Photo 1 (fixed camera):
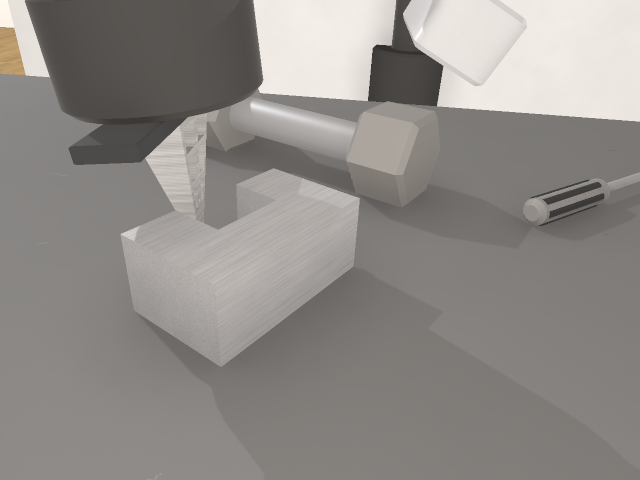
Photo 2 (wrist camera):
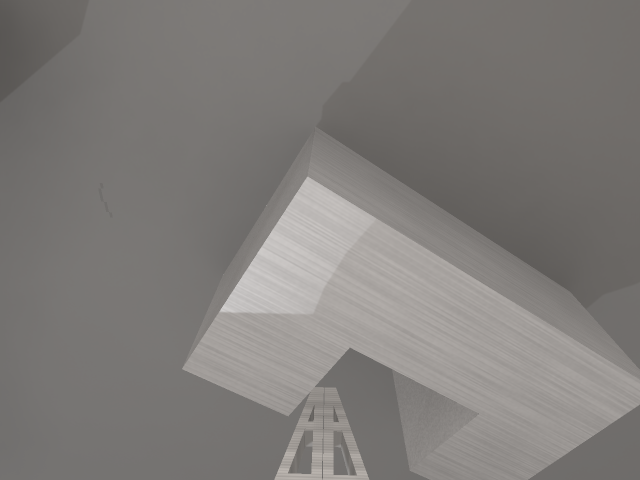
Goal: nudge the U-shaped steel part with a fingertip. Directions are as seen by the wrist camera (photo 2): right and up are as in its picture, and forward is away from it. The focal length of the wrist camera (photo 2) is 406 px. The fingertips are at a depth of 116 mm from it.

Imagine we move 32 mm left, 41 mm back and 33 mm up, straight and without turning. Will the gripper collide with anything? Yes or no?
Yes
